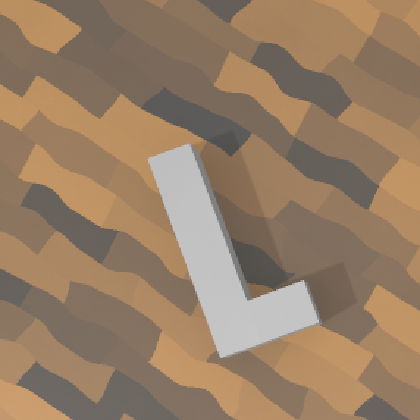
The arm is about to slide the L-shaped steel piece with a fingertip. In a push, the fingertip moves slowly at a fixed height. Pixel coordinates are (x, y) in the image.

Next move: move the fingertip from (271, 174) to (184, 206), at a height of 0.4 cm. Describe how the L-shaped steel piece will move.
It slides, and turns counterclockwise by about 20° (seen from above).
